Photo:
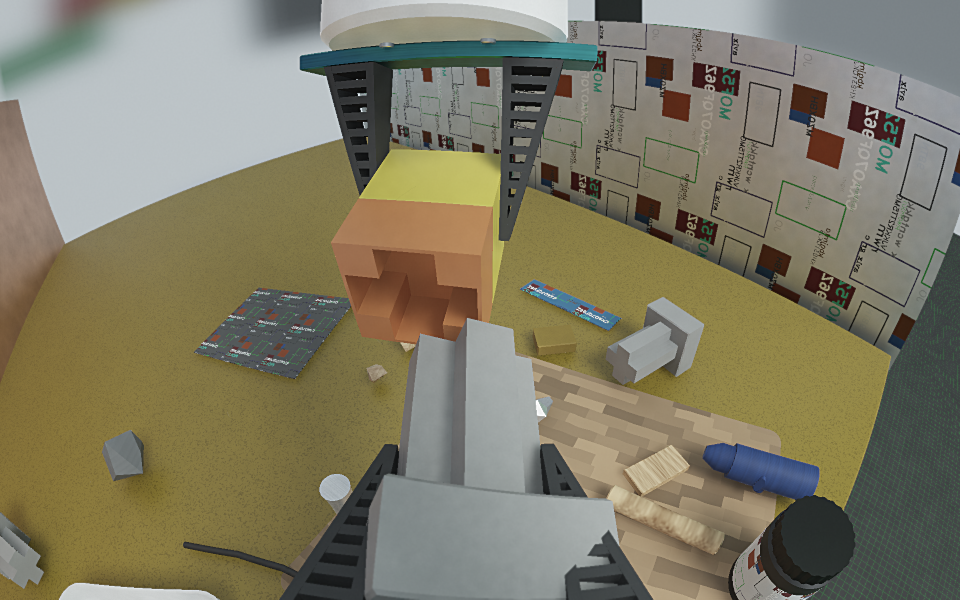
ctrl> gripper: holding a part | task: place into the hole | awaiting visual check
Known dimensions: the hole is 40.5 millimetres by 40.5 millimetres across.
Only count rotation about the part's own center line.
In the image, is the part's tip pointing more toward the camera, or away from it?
Away

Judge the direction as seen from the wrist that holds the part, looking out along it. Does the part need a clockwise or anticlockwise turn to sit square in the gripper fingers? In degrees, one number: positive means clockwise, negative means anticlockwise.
-20

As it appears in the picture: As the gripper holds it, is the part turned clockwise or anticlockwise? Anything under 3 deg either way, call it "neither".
Clockwise
